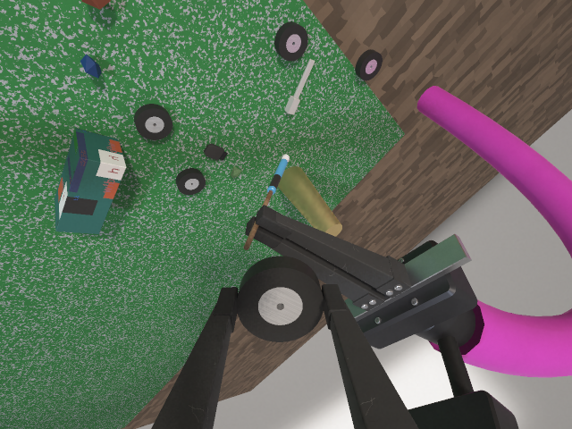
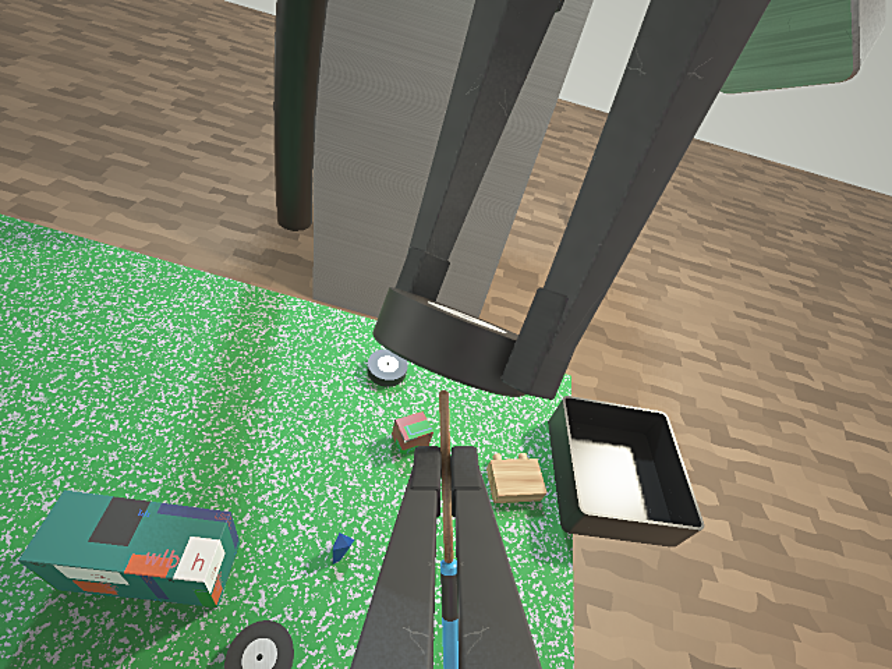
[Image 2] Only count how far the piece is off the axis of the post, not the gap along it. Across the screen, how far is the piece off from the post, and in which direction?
1.8 mm to the right
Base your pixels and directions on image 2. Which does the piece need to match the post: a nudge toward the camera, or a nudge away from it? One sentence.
It needs a nudge away from the camera.
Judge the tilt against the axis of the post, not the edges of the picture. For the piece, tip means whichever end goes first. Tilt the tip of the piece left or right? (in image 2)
Right
